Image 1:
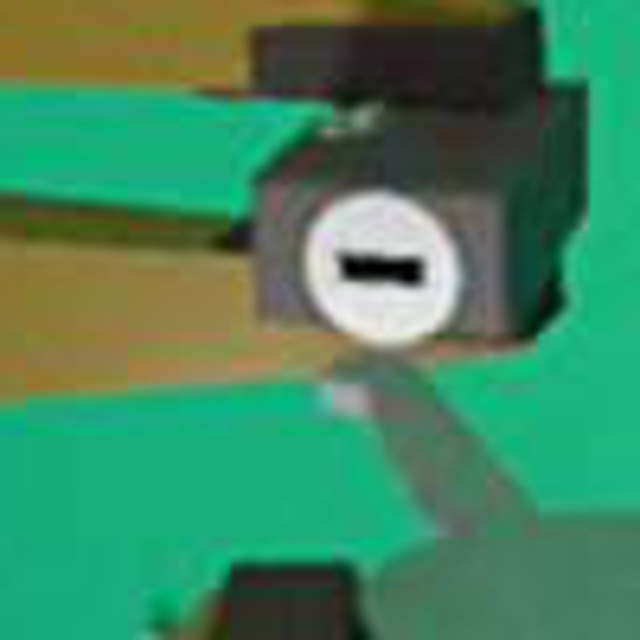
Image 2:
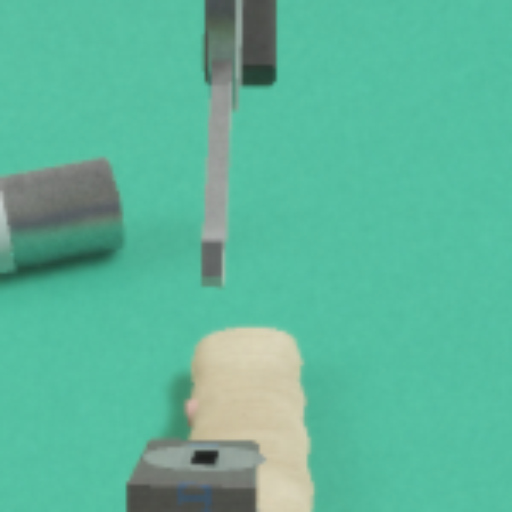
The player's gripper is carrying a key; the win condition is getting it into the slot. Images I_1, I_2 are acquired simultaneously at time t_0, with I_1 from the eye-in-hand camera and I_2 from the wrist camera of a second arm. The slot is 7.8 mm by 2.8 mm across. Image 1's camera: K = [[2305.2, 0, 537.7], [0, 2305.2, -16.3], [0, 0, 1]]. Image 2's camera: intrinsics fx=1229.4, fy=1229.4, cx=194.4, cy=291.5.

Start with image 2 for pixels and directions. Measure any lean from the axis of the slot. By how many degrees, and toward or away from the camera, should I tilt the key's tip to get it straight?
36 degrees, away from the camera.
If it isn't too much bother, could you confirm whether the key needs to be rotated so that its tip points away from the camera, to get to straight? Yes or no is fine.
Yes
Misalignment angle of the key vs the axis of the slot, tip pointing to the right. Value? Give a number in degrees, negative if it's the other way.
-2
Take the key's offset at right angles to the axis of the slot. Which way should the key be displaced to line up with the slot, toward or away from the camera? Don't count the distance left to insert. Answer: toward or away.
toward
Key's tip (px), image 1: (354, 368)
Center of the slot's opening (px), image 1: (381, 269)
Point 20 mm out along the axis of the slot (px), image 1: (304, 366)
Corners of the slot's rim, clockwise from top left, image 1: (337, 250), (425, 256), (426, 288), (338, 281)
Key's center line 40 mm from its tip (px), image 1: (558, 621)
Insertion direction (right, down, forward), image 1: [0.23, -0.25, 0.94]
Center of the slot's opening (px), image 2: (205, 458)
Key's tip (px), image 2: (211, 282)
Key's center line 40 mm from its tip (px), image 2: (225, 17)
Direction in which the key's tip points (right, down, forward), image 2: [-0.05, 0.85, -0.53]
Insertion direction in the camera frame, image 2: [-0.01, 1.00, 0.07]
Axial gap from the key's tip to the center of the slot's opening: 18.9 mm
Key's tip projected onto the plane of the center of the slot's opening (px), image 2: (209, 451)
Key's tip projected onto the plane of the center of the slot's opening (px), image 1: (423, 276)
